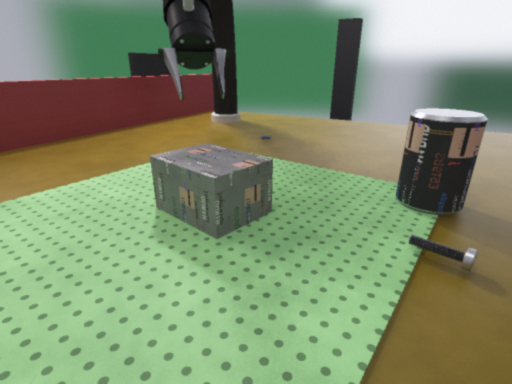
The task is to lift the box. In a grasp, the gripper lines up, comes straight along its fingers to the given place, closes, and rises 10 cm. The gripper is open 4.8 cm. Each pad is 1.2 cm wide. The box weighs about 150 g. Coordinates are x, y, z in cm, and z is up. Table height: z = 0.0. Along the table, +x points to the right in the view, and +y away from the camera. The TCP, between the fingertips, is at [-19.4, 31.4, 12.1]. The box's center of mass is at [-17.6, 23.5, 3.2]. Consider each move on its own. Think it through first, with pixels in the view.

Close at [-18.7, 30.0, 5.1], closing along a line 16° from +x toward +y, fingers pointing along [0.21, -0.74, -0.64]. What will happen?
Open fingertips: [190, 154] and [227, 152]
Their height above the table: 5.1 cm
Way in: clear.
The fingers overlap it by 0.9 cm from their tips.
They only catch its edge, so the first finger pushes it aside.
Answer: A finger catches its edge, and pushes it aside.

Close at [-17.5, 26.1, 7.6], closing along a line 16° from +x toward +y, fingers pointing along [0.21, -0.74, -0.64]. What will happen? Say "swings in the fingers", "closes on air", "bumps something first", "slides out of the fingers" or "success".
Open fingertips: [193, 142] and [234, 140]
Their height above the table: 7.6 cm
Way in: clear.
Between the pads: nothing. They close 1.0 cm to the side of it.
Answer: closes on air

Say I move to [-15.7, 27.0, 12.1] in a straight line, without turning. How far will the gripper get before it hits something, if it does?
Path of the gripper's tip: [202, 96] to [228, 99]
Height above the table: 12.1 cm to 12.1 cm
Nothing is in the way.
Answer: All the way
